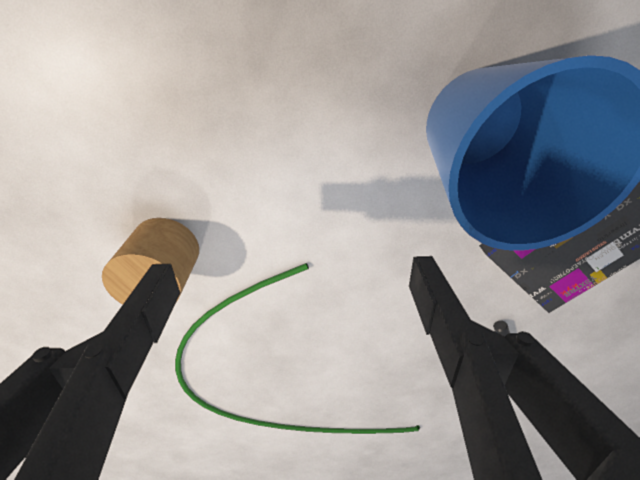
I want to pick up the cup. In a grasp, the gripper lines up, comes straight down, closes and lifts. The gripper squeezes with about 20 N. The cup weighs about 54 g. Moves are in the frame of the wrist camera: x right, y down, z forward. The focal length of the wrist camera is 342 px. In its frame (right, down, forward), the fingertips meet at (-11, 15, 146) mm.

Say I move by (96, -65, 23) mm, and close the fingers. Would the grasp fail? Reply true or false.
false

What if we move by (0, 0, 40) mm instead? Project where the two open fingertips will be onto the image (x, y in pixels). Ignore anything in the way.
(207, 270) and (391, 264)

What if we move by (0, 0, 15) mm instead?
(190, 274) and (402, 268)
